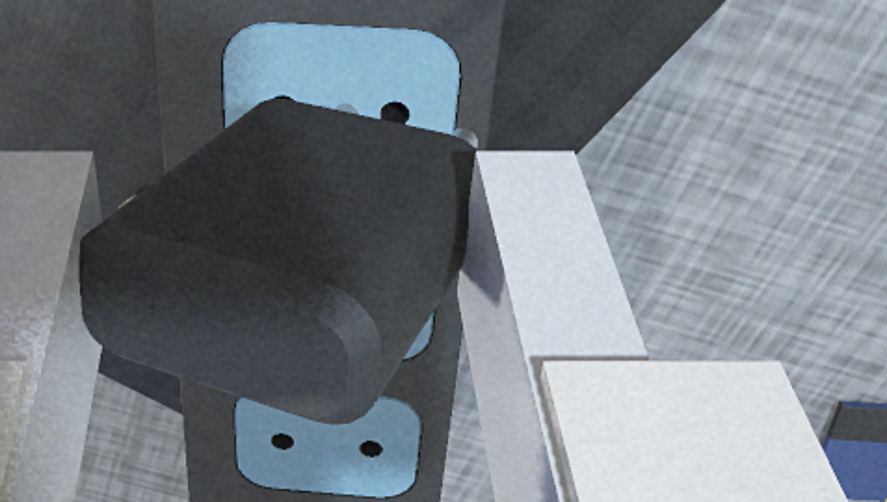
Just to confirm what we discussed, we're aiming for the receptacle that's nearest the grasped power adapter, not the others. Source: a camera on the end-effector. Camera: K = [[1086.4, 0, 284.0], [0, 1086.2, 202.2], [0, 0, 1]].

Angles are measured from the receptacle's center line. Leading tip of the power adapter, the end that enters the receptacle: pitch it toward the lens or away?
Toward the lens
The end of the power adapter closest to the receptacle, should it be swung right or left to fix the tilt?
It should be swung left.
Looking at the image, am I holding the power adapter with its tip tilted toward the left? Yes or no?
No
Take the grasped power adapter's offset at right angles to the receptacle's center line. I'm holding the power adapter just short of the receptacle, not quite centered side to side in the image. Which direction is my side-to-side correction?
Leftward.
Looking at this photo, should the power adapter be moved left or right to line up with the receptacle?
It should be moved left.
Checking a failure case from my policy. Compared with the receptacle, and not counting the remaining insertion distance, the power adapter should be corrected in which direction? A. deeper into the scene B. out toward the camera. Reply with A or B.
A
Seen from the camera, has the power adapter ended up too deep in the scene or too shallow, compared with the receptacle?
Too shallow
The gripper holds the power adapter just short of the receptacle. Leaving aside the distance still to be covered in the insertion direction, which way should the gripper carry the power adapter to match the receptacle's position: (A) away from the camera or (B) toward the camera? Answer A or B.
A
